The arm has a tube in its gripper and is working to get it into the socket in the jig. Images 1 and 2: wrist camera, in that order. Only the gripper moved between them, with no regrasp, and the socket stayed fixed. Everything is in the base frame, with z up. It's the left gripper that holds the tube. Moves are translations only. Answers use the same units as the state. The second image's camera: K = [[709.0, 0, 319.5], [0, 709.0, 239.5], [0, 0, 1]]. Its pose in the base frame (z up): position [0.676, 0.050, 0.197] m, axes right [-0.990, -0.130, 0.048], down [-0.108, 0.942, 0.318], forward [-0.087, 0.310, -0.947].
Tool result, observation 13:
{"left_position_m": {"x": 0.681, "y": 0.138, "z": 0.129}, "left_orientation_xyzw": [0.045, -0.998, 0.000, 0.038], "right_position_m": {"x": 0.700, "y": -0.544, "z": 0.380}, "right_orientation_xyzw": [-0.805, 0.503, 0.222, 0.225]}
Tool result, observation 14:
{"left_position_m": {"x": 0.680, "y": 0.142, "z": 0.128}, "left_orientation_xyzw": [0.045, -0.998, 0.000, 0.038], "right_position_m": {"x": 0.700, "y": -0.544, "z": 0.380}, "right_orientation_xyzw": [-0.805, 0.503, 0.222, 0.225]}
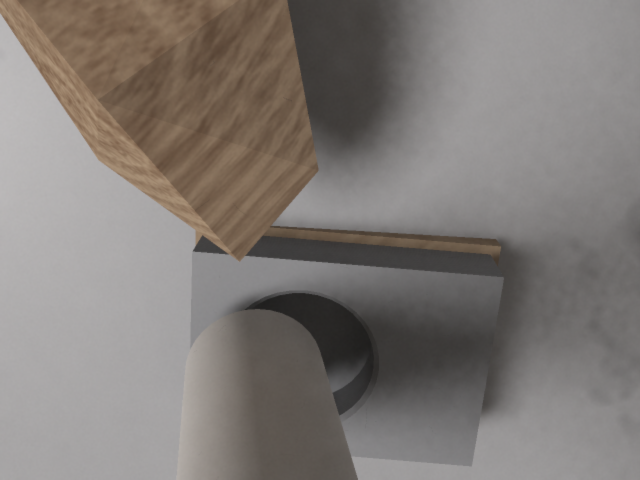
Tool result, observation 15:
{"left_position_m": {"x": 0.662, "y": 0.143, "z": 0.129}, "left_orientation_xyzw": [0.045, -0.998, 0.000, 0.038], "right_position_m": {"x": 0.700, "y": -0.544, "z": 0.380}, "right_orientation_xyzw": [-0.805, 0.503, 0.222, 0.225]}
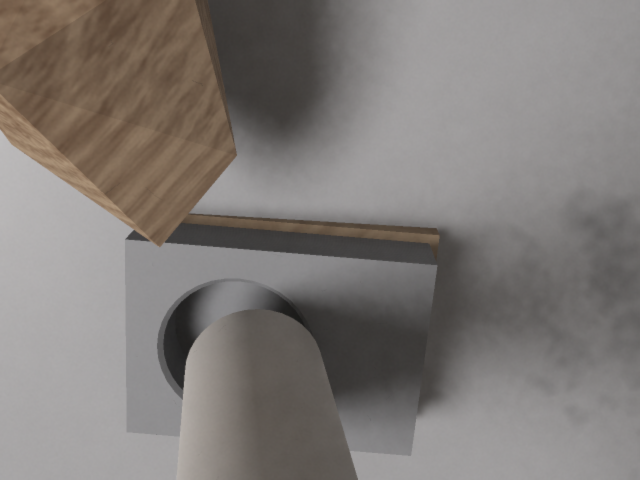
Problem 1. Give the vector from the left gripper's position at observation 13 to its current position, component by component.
{"x": -0.019, "y": 0.005, "z": 0.000}
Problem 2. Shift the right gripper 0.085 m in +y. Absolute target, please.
{"x": 0.700, "y": -0.459, "z": 0.380}
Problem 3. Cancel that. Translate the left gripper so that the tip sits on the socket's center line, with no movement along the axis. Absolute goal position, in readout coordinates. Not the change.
{"x": 0.668, "y": 0.142, "z": 0.129}
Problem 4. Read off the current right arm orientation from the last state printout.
[-0.805, 0.503, 0.222, 0.225]
